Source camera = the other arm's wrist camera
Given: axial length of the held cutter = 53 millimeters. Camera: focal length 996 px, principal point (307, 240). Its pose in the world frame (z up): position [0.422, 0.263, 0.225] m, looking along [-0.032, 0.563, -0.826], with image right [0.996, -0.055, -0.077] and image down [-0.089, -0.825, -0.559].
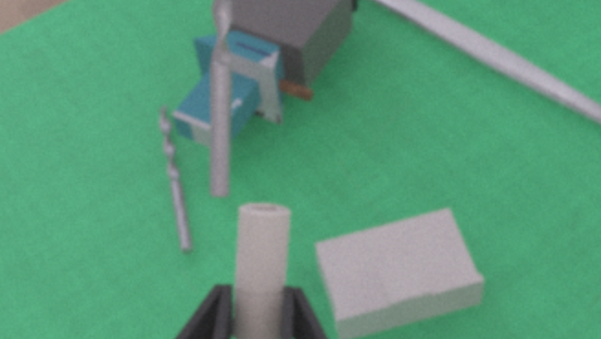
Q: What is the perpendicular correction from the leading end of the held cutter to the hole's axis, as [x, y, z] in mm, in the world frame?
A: [8.5, -5.7, 3.3]

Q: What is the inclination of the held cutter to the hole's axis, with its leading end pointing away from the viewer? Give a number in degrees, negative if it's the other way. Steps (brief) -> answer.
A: If it were straight, the held cutter would be seen about 79° from end-on
It's seen about 79° from end-on
Its rear end leans 79 - 79 = 0°
Answer: 0

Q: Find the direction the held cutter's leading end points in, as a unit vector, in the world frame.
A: [-0.13, -0.66, -0.74]

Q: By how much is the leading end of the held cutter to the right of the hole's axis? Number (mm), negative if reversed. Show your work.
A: Leading end at (219, 196), hole at (265, 208)
Gap along the axis ≈ 0.2 mm
Pushed straight in, it lands at (219, 197)
Its miss has a component of 46.1 px to the left
Scale that way ≈ 5.62 px/mm
Offset = 46.1 / 5.62 = 8.2 mm
Answer: -8.2

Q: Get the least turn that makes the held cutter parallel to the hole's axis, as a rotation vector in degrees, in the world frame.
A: [-1, 2, -1]

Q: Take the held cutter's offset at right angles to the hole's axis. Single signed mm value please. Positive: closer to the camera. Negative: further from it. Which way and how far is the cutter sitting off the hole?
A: -7.0

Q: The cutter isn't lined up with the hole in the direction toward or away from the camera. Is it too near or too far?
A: Too far

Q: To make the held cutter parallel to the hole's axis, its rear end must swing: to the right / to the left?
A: right

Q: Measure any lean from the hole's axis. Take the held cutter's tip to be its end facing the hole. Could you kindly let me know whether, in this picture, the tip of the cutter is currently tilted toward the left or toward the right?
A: The tip is tilted toward the right.

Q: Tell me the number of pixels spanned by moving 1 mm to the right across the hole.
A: 5.7

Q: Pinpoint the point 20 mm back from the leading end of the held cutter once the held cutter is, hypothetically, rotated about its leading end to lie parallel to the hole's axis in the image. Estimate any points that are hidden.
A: (225, 85)
